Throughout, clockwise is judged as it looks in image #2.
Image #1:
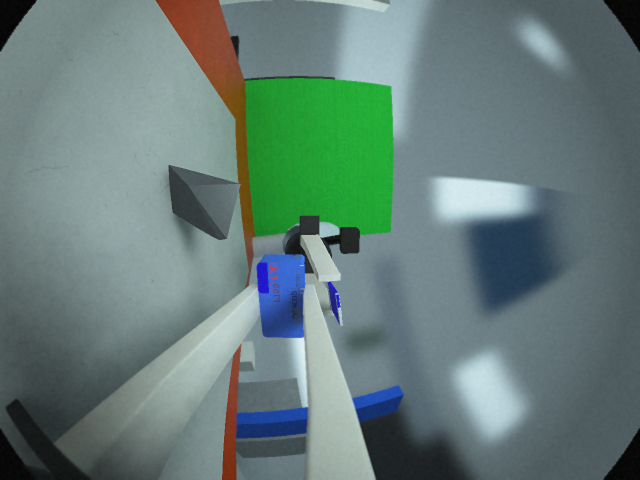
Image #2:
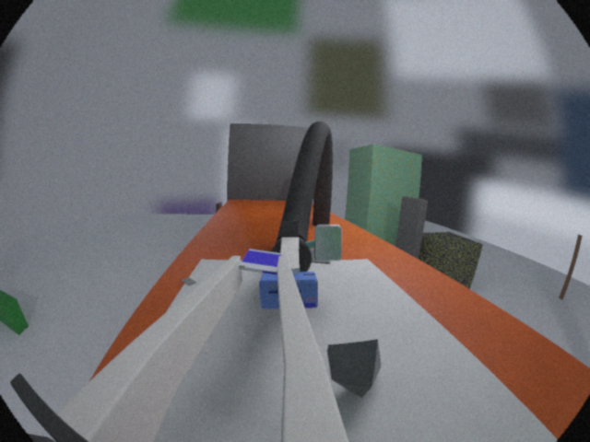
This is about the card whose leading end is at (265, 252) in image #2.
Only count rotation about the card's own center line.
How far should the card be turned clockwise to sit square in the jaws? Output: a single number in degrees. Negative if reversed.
-9
